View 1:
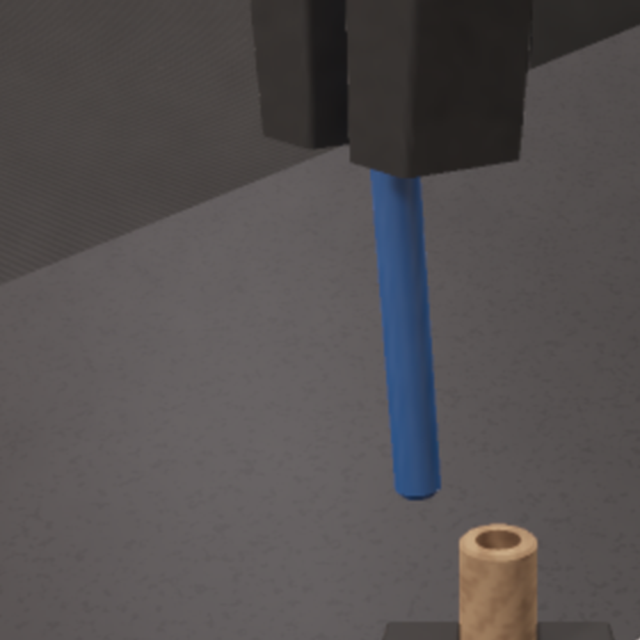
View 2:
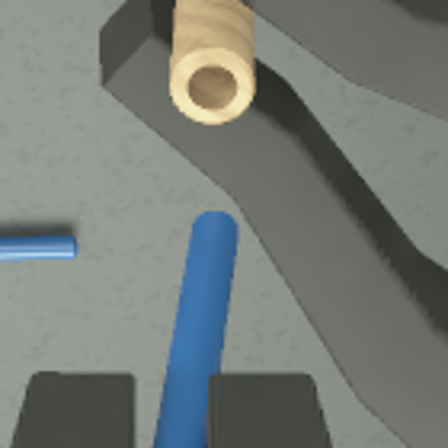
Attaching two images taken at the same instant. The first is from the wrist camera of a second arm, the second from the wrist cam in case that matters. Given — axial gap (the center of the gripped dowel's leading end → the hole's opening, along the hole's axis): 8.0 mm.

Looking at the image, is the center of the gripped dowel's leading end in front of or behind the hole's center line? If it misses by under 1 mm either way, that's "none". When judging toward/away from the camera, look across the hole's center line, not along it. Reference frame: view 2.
behind
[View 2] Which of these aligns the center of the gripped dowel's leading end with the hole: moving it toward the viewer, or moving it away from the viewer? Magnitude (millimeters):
toward, 10 mm
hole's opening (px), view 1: [498, 539]
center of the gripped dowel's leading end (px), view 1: [418, 495]
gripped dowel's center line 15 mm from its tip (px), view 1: [407, 339]
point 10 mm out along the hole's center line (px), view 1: [498, 447]
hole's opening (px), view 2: [212, 87]
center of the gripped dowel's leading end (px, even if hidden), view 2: [216, 226]
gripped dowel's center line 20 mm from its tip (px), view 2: [196, 351]
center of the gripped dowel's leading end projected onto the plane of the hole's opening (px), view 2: [216, 183]
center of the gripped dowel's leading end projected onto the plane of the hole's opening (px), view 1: [420, 571]
